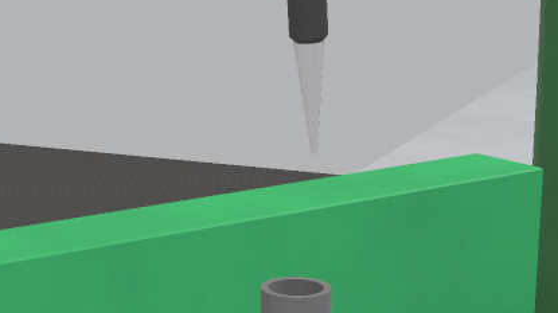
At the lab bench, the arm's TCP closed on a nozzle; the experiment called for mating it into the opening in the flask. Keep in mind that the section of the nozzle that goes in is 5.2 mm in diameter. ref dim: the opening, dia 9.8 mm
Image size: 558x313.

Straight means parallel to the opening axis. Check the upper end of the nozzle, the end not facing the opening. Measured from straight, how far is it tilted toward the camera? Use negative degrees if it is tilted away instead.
4.6°
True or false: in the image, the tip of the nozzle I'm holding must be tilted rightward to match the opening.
False
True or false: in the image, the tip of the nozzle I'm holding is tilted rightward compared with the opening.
True
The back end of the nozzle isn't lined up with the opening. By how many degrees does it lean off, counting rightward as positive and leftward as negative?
-3.7°
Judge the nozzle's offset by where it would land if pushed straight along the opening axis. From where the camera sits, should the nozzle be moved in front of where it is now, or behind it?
in front
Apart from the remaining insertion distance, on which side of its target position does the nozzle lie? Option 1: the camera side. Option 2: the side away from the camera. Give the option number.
2
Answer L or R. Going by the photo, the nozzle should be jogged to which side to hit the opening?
L
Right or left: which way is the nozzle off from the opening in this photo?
It's off to the right.
